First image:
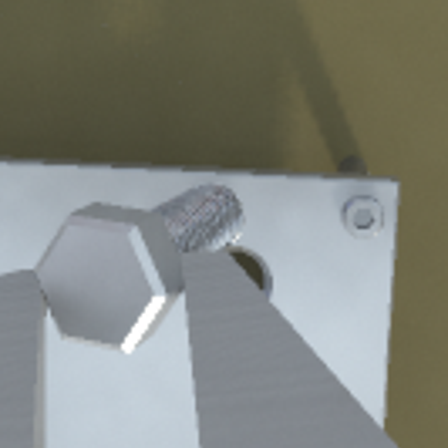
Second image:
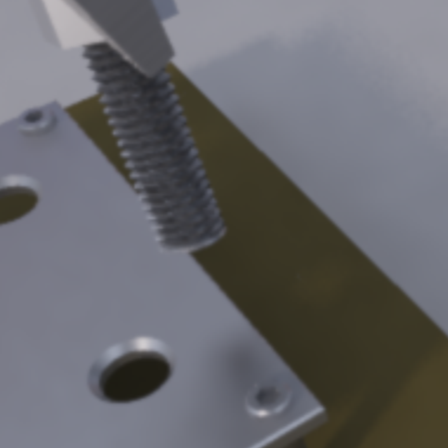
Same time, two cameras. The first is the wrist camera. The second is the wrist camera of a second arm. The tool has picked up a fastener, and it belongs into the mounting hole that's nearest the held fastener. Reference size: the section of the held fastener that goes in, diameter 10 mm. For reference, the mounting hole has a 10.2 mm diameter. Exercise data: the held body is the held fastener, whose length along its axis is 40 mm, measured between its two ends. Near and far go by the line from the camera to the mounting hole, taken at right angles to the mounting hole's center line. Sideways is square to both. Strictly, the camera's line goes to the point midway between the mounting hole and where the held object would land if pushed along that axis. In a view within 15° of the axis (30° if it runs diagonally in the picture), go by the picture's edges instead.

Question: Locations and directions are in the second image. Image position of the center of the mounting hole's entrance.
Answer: (131, 370)
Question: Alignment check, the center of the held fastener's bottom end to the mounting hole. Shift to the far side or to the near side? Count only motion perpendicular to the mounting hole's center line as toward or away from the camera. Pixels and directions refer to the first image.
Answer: Far side
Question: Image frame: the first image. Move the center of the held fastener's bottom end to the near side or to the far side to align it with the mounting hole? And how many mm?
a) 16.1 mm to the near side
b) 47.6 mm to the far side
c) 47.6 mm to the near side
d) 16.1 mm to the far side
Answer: d
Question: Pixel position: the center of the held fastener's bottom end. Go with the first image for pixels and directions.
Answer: (213, 215)
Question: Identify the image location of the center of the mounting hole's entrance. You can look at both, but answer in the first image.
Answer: (232, 284)
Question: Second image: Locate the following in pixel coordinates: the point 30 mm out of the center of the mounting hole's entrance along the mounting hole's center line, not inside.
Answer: (54, 221)
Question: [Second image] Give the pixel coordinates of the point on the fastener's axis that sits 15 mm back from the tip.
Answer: (156, 143)
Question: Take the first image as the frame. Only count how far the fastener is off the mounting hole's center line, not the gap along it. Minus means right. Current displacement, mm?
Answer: 3.3 mm
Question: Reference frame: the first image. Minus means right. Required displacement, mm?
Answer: -3.3 mm
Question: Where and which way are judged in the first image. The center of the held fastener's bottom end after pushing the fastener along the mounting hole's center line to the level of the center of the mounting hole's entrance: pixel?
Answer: (215, 184)
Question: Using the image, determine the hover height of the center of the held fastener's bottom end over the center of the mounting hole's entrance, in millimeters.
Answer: 14.0 mm
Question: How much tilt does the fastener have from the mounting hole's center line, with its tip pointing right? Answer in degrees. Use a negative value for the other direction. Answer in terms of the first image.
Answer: 20
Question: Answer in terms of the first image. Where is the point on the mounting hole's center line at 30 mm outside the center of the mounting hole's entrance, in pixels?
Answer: (230, 369)
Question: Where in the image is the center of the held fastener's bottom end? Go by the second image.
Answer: (193, 239)
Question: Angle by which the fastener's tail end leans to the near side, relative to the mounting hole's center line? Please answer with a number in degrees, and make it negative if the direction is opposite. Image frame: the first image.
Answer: 6
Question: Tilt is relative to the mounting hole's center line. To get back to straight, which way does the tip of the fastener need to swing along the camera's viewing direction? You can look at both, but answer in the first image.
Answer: Toward the camera
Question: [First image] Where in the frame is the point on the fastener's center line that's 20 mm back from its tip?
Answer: (160, 246)
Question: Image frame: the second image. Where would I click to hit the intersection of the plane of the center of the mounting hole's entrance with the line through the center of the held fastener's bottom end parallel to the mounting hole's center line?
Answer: (220, 305)
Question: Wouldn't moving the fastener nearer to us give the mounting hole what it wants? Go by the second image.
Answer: Yes
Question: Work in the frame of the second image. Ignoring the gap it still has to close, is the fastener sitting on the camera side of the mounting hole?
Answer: No
